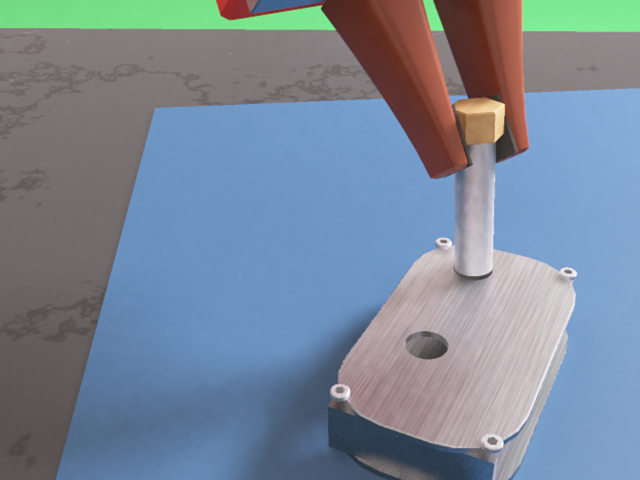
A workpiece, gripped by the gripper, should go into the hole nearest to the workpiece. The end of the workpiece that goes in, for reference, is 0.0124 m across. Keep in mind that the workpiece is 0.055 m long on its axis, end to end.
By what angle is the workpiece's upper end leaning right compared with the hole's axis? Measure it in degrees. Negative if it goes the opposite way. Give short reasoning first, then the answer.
Lower end at [473, 266]
50 mm back along its center line: [475, 122]
If it were straight, that would be at [486, 129]
The difference has a component of 11.7 px left
At about 3.37 px/mm, that's 11.7 / 3.37 = 3.5 mm
Its upper end leans asin(3.5 / 50) = 4° that way, so its lower end points right
Answer: -4
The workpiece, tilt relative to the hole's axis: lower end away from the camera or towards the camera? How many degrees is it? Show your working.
If it were straight, the workpiece would be seen about 56° from end-on
It's seen about 61° from end-on
Its upper end leans 61 - 56 = 5° away from the camera, so its lower end points towards the camera
Answer: Towards, 5 deg
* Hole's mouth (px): [472, 269]
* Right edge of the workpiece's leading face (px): [492, 267]
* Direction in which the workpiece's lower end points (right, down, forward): [0.07, 0.89, 0.45]
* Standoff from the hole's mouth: 0.9 mm
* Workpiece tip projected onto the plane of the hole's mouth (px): [472, 269]
